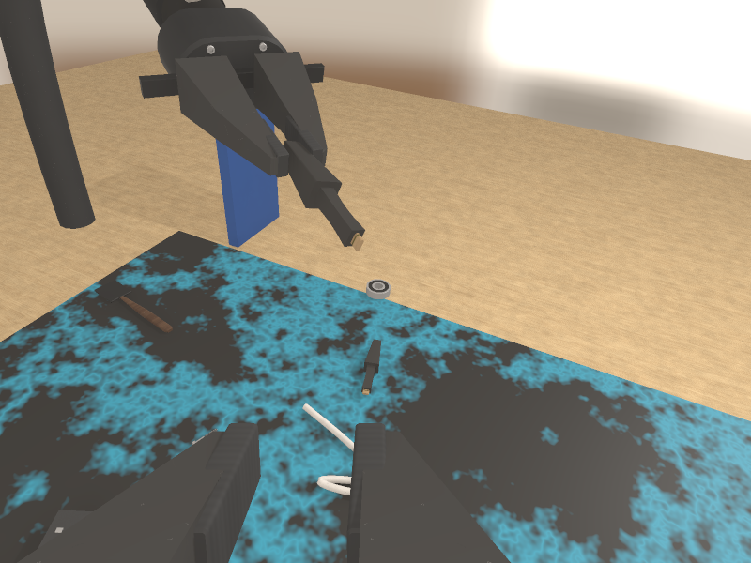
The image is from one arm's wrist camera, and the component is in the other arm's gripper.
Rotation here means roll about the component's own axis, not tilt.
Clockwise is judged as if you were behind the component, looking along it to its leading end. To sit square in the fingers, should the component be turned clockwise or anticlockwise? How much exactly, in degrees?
Clockwise, 15°
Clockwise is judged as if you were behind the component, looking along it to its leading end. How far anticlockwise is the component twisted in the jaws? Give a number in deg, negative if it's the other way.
15
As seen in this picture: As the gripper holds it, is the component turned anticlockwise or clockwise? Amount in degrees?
Clockwise, 15°
